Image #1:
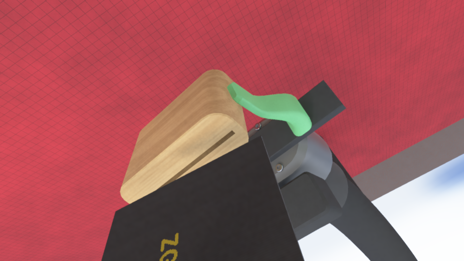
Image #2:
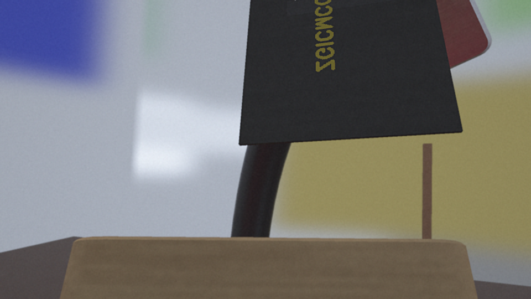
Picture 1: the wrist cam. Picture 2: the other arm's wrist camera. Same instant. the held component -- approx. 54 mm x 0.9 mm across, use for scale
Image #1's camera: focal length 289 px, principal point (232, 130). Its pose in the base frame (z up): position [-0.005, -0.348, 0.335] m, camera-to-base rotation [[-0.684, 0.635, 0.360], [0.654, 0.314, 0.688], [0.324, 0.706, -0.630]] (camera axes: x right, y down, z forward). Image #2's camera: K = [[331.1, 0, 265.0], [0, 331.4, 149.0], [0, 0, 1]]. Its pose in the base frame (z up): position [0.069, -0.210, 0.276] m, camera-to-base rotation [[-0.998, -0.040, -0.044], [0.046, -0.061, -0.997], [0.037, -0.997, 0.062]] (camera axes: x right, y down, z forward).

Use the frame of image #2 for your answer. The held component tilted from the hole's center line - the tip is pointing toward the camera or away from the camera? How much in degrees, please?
Away, 1°
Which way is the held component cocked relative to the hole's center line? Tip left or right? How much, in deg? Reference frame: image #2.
Left, 2°
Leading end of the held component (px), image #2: (342, 139)
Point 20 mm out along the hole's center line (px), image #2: (275, 144)
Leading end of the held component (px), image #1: (184, 175)
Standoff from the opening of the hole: 27.7 mm
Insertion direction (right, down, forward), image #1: [-0.07, -0.56, 0.83]
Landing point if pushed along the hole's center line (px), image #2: (352, 255)
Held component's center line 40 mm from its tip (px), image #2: (335, 16)
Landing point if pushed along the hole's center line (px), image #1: (189, 127)
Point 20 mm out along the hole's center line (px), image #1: (183, 204)
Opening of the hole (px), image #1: (186, 169)
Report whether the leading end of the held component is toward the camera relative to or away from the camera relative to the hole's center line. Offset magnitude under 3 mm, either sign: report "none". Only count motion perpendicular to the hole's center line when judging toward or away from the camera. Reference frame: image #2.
Away
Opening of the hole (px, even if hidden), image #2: (275, 246)
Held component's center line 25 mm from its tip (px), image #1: (182, 246)
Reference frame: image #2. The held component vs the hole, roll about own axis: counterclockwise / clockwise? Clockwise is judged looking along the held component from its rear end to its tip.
Clockwise
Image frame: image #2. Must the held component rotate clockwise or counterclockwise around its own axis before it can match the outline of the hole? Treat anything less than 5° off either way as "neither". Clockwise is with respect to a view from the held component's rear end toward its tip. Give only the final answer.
Counterclockwise
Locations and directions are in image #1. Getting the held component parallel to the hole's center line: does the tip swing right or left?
Right
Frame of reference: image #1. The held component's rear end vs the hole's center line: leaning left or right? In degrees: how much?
Right, 2°
